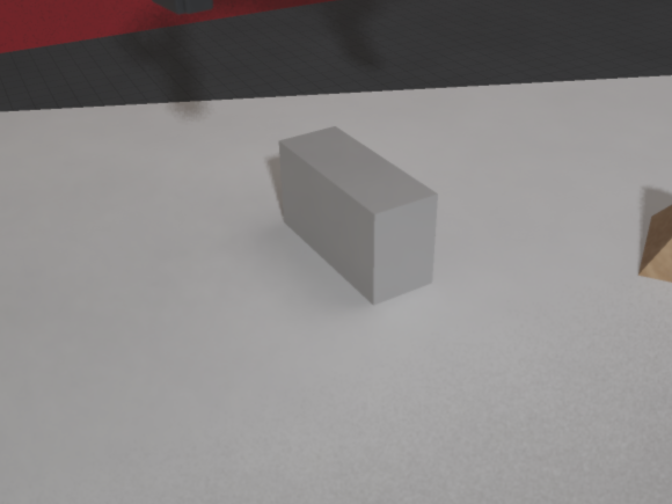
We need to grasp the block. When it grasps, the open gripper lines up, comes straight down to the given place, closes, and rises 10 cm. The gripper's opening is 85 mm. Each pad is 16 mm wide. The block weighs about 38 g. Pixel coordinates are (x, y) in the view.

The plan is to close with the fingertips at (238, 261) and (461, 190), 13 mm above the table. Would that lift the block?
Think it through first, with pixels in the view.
Way in: clear.
The fingers overlap it by 19 mm from their tips.
Width at the pads: 21 mm
Once gripped, the pads press on it head-on.
Weight: about 38 g
Center of mass: (352, 209), 4 mm horizontally from the middle of where it's gripped
The pads can hold that.
Answer: Yes
